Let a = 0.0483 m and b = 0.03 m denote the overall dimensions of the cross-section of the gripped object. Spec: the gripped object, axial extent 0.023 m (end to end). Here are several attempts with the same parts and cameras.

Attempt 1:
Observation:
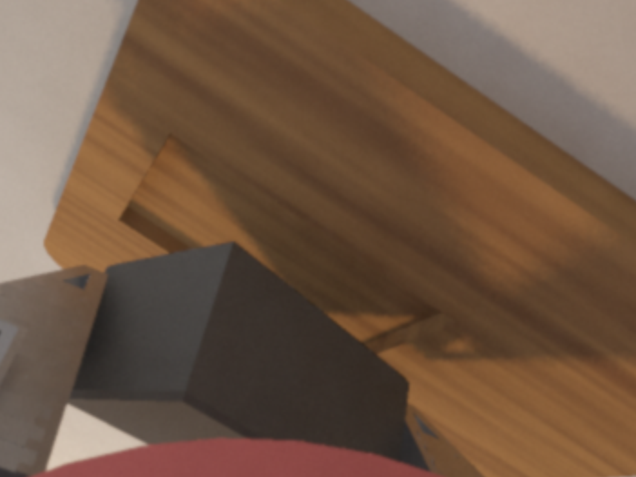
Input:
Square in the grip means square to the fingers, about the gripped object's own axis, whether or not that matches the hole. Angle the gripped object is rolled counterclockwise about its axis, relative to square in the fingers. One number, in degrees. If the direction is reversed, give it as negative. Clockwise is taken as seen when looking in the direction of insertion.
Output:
-26
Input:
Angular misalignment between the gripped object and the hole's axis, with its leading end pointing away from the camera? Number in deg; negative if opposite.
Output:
-2
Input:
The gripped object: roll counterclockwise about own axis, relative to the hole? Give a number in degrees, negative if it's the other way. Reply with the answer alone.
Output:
-26

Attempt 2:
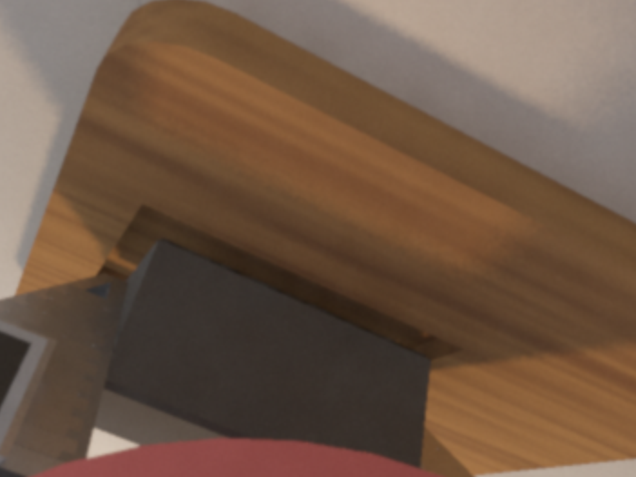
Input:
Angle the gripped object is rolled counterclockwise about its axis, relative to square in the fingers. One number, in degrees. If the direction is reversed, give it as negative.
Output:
0
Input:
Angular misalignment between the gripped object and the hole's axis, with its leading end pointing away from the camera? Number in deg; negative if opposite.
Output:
0
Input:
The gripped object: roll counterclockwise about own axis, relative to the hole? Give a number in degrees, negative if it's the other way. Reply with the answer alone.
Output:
0

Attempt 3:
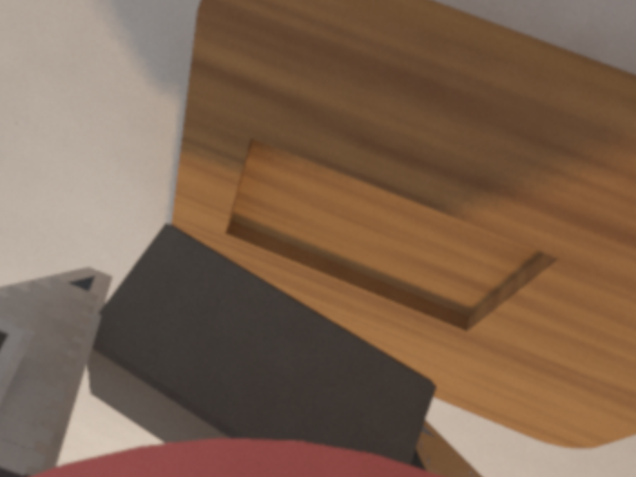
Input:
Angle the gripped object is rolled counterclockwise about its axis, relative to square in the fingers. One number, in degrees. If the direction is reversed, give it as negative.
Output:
14
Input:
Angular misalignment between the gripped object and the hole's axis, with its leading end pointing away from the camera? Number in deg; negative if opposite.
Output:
2
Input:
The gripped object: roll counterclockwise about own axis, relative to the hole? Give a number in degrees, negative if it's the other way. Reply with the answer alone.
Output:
-1

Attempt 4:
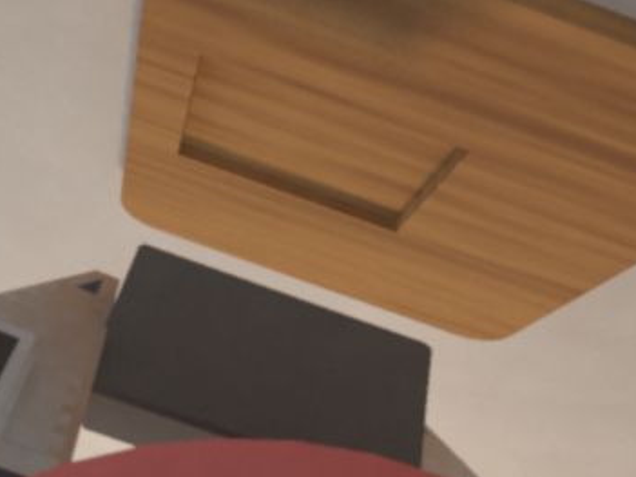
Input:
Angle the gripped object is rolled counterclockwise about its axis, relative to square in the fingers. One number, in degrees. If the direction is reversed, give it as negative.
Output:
11
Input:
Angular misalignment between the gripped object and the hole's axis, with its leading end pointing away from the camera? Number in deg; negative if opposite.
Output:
0
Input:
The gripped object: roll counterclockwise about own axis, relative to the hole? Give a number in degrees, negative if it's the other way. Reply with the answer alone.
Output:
0
